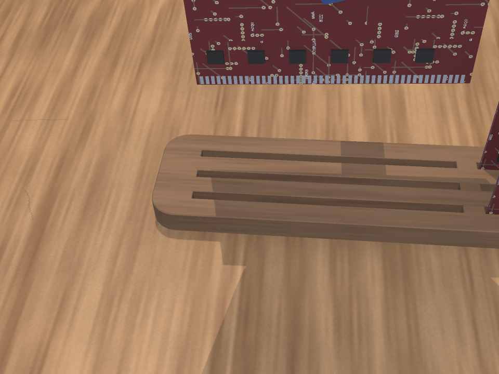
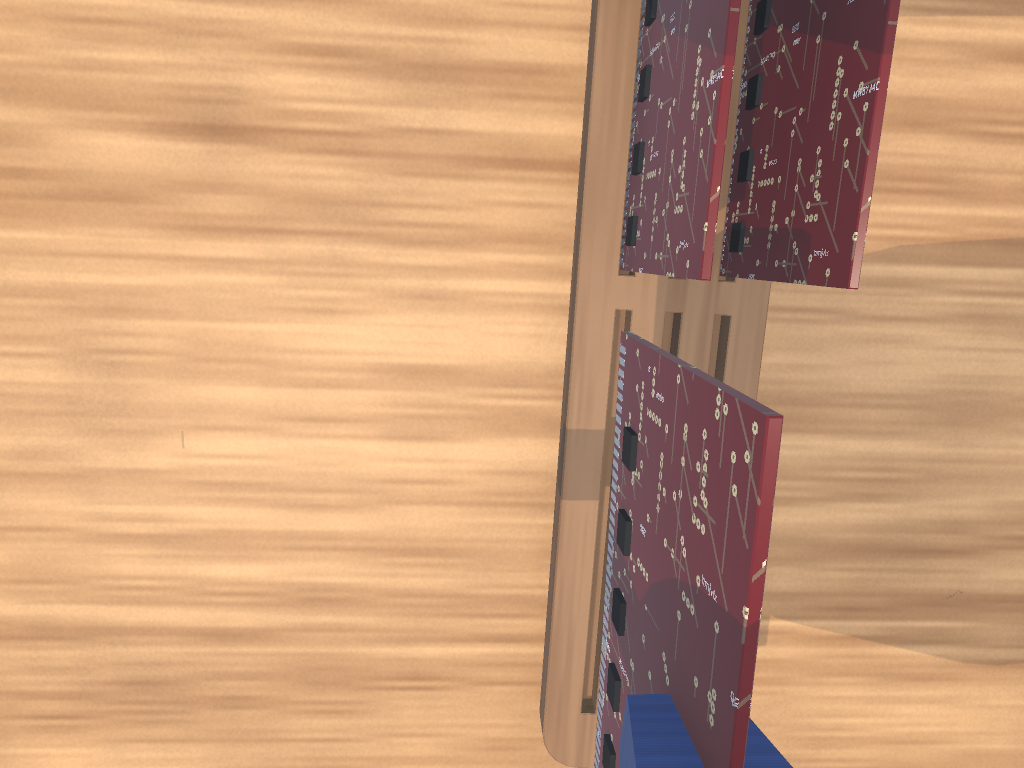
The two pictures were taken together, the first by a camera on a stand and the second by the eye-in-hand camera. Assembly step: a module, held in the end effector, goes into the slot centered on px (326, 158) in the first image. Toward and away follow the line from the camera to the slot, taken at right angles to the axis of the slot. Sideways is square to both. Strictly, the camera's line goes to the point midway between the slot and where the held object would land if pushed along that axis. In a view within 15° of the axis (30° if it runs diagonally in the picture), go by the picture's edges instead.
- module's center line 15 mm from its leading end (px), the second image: (629, 633)
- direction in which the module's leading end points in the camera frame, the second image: [-0.08, -0.21, 0.97]
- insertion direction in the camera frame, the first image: [0.04, 0.68, 0.73]
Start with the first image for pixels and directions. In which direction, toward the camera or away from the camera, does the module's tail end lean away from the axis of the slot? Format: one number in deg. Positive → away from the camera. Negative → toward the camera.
-2
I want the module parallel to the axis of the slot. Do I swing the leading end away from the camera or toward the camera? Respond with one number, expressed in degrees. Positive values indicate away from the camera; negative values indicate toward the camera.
-2
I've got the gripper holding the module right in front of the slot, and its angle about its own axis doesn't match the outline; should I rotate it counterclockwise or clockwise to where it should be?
Rotate it 2° clockwise.
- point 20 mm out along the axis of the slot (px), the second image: (623, 560)
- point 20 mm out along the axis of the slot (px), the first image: (329, 119)
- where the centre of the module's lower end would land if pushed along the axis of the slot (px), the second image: (582, 523)
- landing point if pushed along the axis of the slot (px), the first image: (326, 148)
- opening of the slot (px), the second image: (605, 523)
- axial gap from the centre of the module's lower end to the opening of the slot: 0.0321 m
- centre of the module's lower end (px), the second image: (609, 588)
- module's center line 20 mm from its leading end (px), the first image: (332, 35)
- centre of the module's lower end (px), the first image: (330, 82)
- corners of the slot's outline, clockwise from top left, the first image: (203, 149), (454, 161), (455, 167), (202, 156)
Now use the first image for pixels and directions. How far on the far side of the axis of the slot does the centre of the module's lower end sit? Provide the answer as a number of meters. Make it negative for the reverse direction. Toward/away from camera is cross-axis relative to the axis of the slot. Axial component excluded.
0.0053
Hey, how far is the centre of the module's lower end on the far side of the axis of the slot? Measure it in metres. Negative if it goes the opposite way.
0.0053
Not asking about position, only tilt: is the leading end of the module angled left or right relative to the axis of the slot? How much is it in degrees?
right, 1°
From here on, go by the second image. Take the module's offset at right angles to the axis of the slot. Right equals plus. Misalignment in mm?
-4.8 mm
